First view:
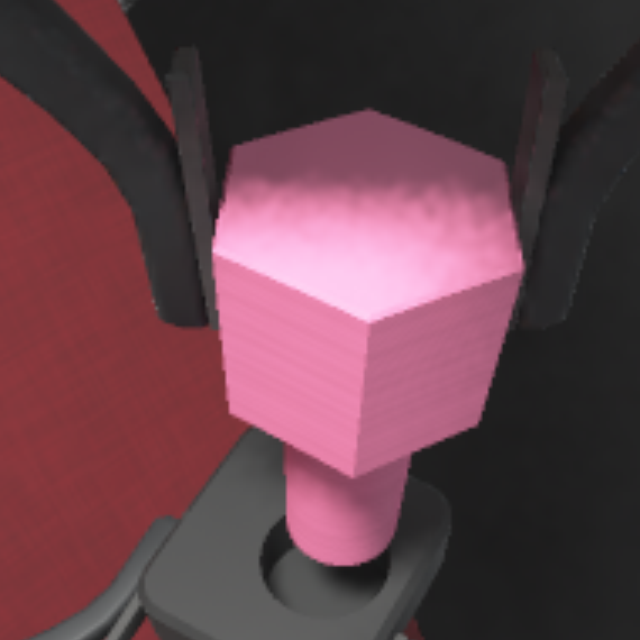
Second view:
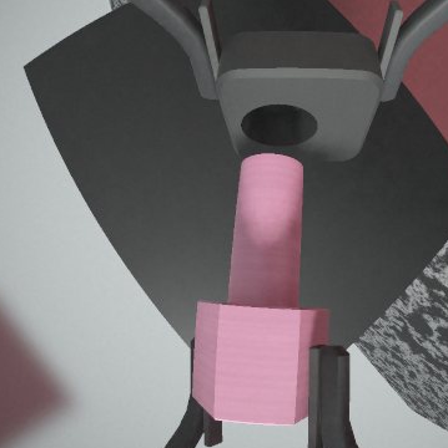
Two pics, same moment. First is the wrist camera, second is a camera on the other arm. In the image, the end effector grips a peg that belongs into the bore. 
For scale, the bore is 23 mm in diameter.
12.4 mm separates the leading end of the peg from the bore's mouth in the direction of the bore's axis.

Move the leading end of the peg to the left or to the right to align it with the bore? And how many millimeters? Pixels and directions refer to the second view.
1.7 mm right
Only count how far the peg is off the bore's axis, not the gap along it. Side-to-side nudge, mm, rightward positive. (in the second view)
1.7 mm
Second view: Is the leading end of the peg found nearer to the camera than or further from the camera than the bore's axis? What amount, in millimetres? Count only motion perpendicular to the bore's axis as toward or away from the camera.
2.7 mm further
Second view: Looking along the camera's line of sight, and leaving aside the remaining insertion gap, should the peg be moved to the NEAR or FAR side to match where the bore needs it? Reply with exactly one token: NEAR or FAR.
NEAR
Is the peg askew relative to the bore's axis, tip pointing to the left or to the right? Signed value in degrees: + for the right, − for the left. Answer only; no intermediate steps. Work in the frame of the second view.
3
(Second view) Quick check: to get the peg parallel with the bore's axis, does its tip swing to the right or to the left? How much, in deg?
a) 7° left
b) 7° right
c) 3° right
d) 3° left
d
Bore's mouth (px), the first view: (325, 558)
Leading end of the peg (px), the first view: (341, 516)
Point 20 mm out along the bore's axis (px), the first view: (322, 499)
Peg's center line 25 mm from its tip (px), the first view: (349, 427)
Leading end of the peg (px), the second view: (272, 168)
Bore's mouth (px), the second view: (279, 127)
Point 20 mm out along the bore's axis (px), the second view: (278, 189)
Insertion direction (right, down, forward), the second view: [0.01, -0.93, 0.36]
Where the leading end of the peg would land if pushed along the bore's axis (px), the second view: (273, 132)
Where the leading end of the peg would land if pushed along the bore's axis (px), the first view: (341, 551)
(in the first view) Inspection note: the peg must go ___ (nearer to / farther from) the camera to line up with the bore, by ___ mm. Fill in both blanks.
Nearer to, 1.3 mm
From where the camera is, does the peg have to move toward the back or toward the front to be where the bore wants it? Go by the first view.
front
